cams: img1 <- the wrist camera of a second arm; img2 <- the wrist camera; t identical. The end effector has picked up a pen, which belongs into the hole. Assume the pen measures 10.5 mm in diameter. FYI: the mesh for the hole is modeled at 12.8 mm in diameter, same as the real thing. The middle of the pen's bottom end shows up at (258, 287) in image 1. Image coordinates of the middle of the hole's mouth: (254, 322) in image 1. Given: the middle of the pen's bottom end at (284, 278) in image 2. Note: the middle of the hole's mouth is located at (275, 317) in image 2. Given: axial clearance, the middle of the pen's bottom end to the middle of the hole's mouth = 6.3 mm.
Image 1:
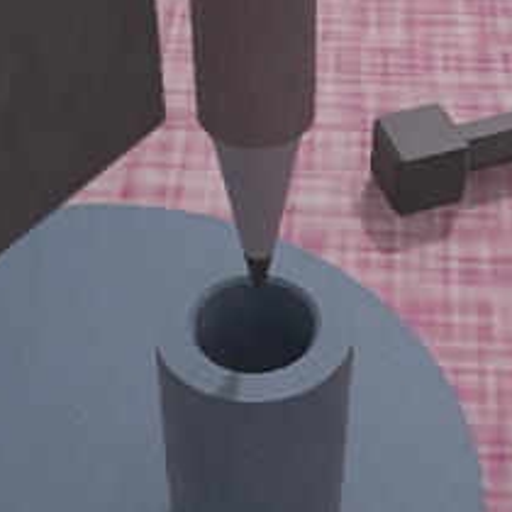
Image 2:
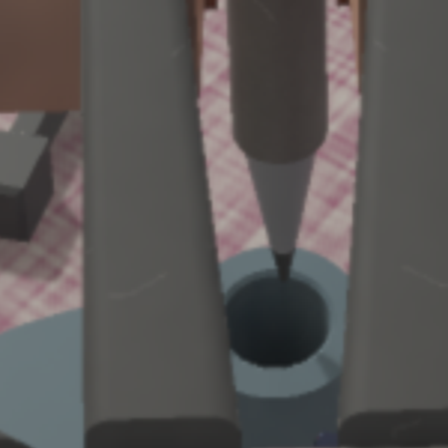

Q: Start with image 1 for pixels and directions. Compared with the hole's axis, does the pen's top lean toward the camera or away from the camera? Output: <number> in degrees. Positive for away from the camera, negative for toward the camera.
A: 0
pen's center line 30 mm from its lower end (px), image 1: (254, 41)
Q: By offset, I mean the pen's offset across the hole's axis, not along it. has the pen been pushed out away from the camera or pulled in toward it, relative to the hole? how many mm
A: pulled in toward the camera, 1.0 mm
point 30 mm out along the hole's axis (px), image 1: (249, 92)
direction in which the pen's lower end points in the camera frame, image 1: [0.12, 0.75, 0.65]
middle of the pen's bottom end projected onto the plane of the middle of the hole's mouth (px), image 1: (259, 329)
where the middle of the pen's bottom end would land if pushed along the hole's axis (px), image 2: (285, 317)
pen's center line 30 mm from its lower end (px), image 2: (278, 73)
